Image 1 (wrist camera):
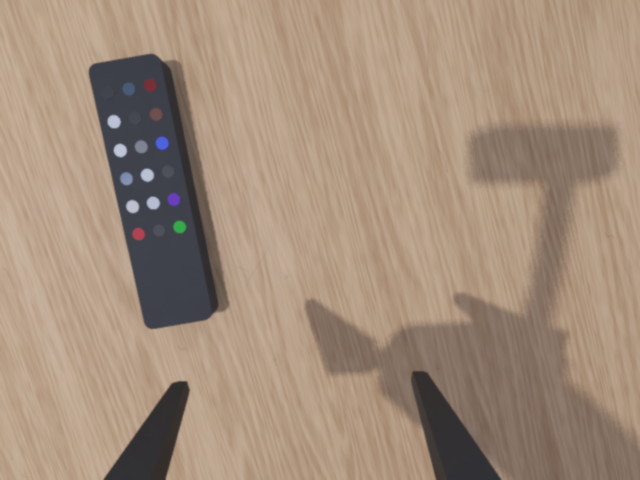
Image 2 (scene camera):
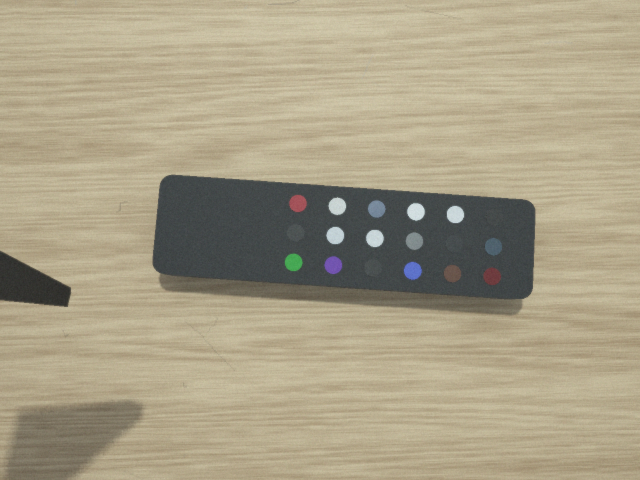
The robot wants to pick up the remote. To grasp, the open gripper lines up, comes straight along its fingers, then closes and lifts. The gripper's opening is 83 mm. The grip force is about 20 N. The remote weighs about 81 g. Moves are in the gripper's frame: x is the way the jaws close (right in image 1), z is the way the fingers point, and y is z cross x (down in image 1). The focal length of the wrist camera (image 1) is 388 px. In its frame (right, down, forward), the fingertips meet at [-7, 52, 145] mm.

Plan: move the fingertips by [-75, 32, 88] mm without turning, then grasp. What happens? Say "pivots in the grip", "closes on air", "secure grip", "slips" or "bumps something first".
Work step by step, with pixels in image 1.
Open fingertips: [112, 305] and [249, 299]
Their height above the table: 9 mm
Way in: clear.
The fingers overlap it by 10 mm from their tips.
Width at the pads: 41 mm
Once gripped, the pads press on it head-on.
Weight: about 81 g
Center of mass: [157, 196]
The pads can hold that.
Answer: secure grip
